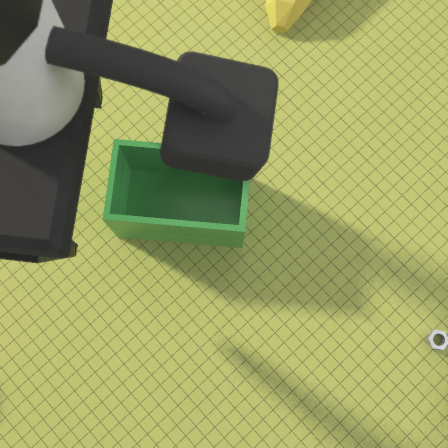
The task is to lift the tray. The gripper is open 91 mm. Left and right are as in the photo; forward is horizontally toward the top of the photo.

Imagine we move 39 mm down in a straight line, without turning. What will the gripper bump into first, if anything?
Nothing
